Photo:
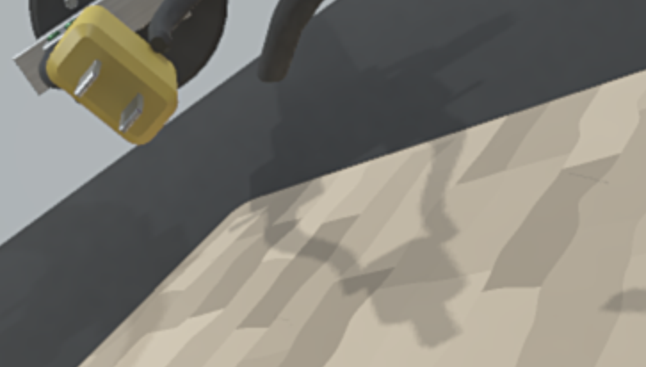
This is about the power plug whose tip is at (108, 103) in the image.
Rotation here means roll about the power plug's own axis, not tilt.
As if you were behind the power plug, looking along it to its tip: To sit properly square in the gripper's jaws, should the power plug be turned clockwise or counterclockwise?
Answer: counterclockwise

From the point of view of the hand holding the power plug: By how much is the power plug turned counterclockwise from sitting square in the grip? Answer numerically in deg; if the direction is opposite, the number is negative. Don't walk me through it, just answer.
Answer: -17
